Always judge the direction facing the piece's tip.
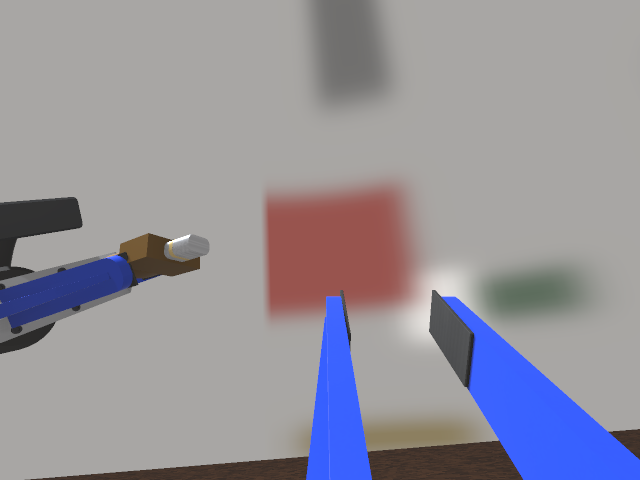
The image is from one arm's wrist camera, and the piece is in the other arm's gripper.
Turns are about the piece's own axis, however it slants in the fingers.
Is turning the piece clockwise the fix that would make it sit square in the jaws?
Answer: No
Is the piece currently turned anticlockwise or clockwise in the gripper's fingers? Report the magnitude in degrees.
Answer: Clockwise, 27°
